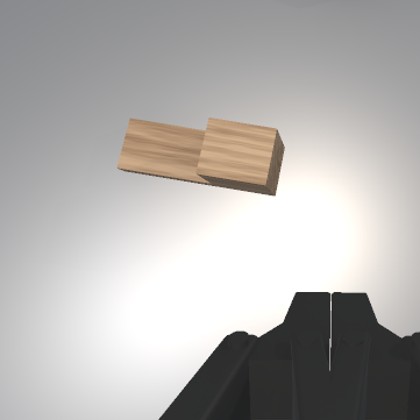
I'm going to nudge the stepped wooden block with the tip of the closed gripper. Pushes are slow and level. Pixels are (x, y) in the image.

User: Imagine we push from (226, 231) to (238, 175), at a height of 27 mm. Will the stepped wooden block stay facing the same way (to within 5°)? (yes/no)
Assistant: no
